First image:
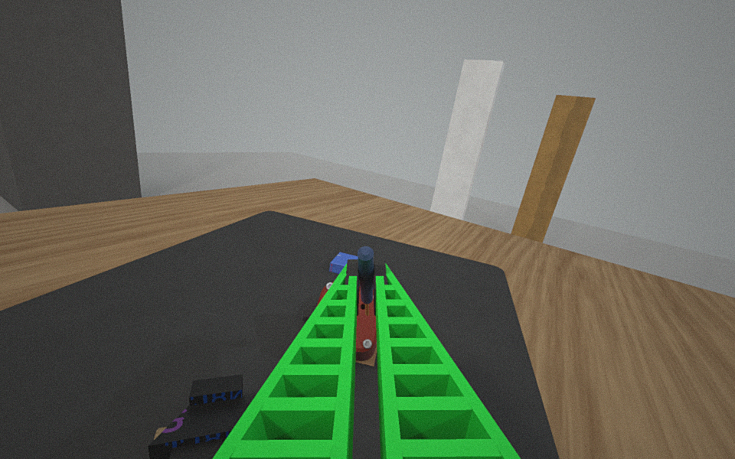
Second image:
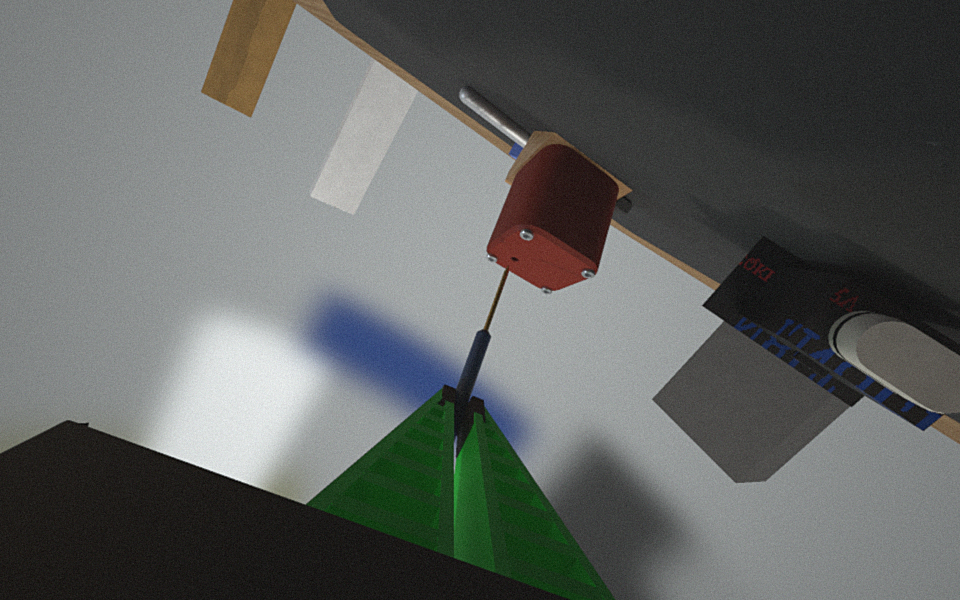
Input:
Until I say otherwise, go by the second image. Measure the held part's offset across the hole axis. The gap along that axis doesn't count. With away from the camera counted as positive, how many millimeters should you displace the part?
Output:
9 mm
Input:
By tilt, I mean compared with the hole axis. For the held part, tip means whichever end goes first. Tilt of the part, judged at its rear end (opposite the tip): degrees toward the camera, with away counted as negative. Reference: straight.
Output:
-1.6°
